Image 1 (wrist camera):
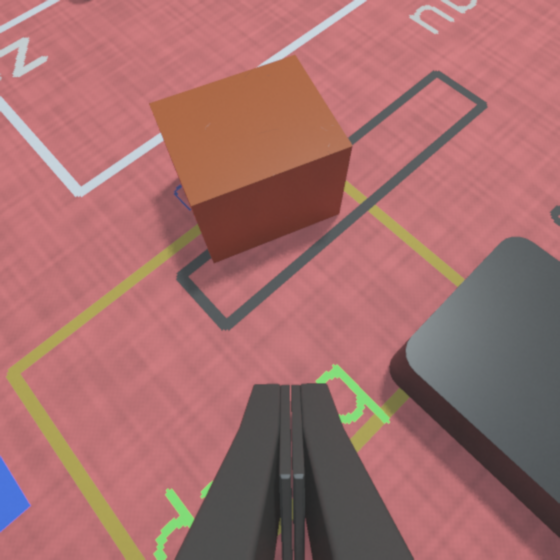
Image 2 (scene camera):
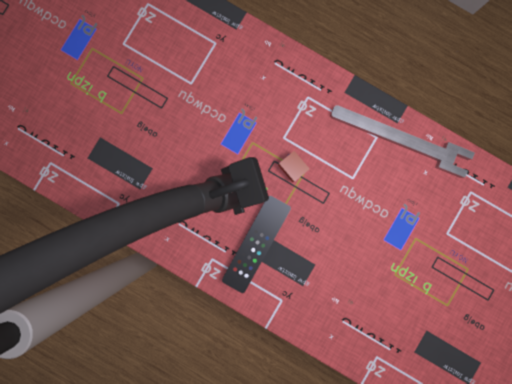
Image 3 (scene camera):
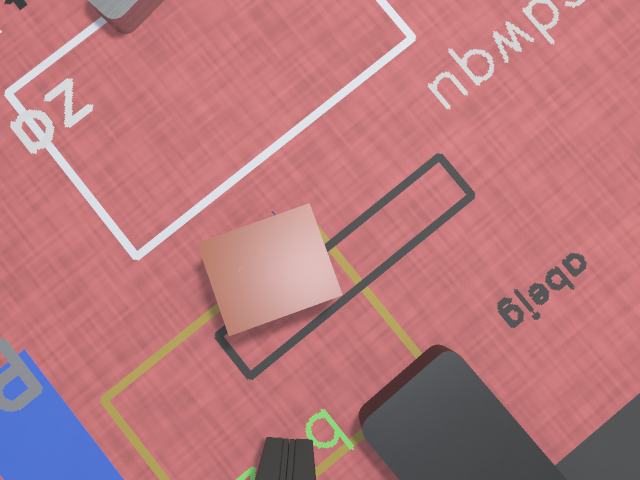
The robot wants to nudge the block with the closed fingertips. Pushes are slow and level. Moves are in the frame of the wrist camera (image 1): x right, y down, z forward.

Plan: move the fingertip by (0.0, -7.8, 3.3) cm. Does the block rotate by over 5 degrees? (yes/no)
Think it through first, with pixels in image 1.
The push goes from (291, 421) to (288, 153).
In image 1, it goes mostly up.
The center of mass is at (252, 163). Projected to the push's height, it's at (254, 179).
The push's line passes right of the center of mass.
Pushing up, right of the center of mass, turns it counterclockwise.
Answer: yes

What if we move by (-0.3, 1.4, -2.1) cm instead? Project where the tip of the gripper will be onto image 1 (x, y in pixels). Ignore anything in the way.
(279, 520)
